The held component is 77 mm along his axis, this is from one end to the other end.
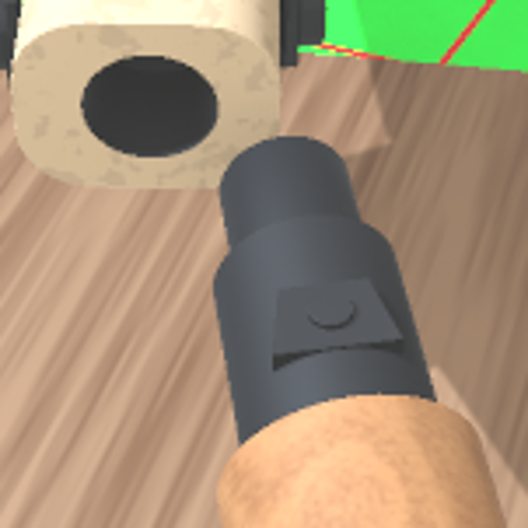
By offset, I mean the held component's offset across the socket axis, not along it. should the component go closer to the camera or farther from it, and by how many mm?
closer to the camera, 7.6 mm

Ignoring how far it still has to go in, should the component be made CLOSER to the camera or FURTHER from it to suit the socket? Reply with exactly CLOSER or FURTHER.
CLOSER

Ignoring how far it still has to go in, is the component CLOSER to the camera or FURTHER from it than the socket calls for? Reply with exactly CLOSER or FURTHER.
FURTHER

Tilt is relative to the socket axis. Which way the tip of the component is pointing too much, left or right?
It points too much to the left.

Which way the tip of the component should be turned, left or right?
It should be turned to the right.

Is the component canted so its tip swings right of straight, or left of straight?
Left

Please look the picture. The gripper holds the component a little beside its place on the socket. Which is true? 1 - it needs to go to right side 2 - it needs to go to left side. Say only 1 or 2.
2

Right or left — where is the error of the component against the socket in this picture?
Right
